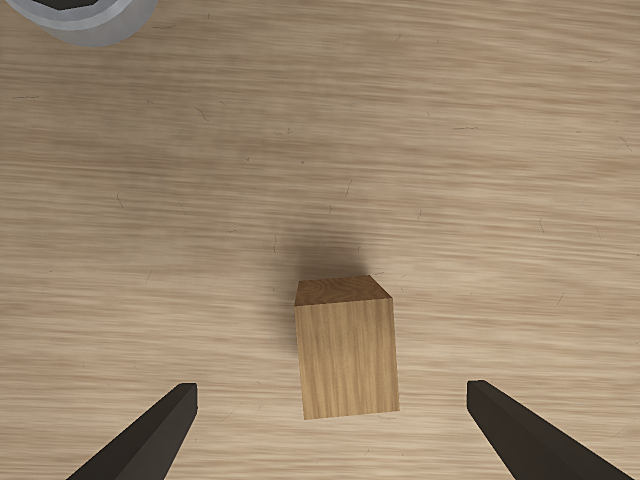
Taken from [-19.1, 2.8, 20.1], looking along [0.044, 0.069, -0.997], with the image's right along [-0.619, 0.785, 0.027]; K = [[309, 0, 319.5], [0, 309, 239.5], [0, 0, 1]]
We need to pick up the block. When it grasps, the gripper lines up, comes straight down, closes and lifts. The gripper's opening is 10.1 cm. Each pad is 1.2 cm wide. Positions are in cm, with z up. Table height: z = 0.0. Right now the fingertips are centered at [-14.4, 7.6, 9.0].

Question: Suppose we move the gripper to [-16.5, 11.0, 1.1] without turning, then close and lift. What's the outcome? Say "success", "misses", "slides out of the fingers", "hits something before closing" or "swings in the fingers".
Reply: hits something before closing

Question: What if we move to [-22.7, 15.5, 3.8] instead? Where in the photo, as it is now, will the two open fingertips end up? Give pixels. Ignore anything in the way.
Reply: [443, 308] and [624, 308]

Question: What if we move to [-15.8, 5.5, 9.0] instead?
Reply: [173, 334] and [448, 332]

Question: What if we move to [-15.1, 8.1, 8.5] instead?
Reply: [225, 382] and [482, 380]
